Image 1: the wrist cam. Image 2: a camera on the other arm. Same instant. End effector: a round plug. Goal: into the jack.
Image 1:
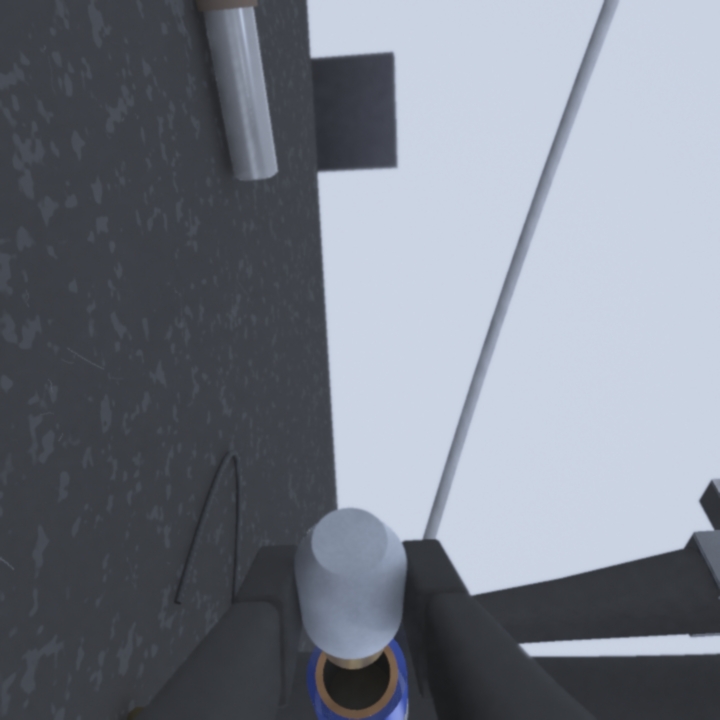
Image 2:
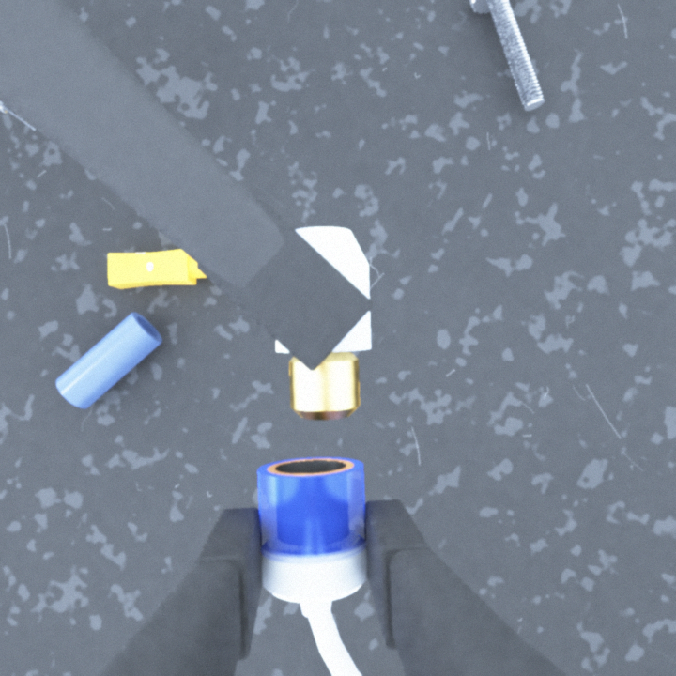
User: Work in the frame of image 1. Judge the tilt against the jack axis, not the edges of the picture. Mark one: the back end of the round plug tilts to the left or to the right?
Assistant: right
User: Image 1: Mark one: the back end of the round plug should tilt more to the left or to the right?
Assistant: left
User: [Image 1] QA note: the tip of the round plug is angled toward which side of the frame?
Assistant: Left
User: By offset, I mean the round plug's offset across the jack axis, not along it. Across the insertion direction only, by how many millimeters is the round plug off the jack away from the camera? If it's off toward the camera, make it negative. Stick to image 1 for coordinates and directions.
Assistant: +3.5 mm
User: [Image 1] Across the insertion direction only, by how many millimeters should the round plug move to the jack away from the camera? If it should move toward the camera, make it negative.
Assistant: -3.5 mm
